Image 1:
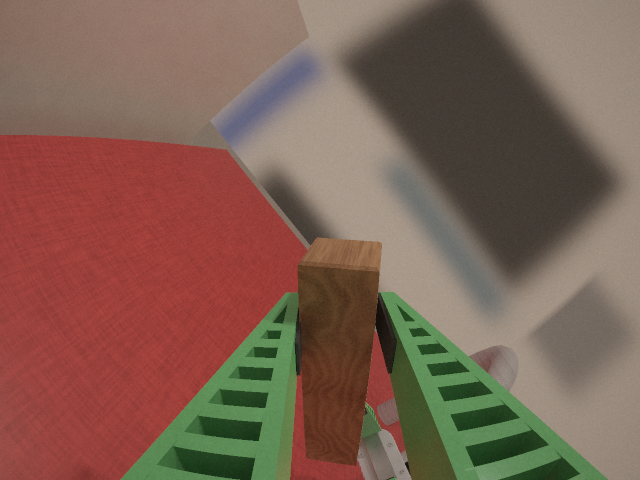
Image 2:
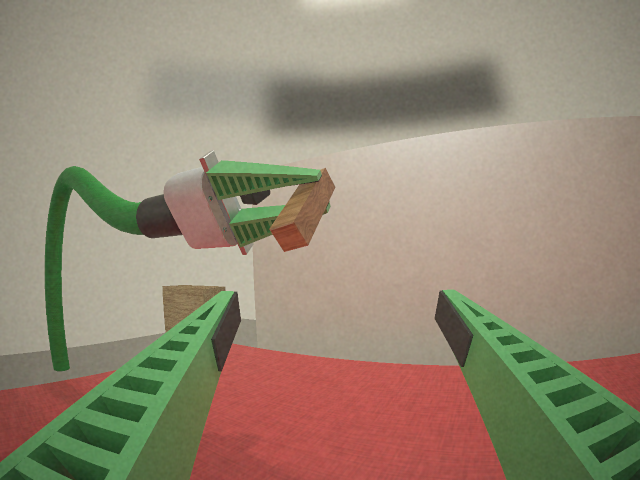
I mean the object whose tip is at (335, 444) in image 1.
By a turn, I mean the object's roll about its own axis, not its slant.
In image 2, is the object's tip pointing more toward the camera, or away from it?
Toward

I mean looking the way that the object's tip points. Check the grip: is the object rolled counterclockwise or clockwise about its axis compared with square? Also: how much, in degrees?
Clockwise, 12 degrees
